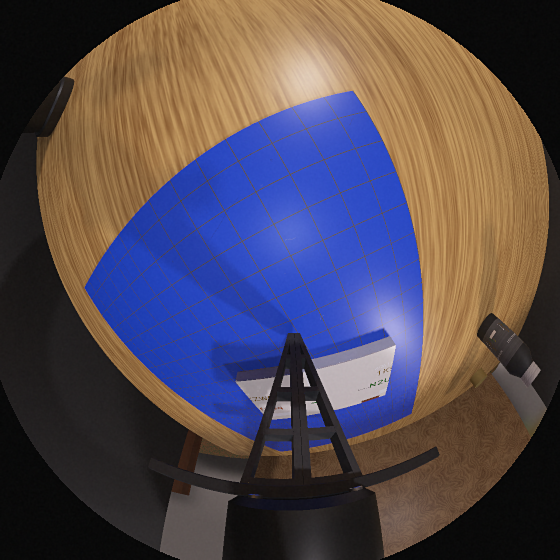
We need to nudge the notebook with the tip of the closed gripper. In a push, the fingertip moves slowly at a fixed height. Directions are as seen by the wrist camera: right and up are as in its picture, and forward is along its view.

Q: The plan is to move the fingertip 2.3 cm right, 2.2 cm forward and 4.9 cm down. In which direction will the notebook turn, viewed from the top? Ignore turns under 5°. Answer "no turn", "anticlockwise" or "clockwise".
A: no turn
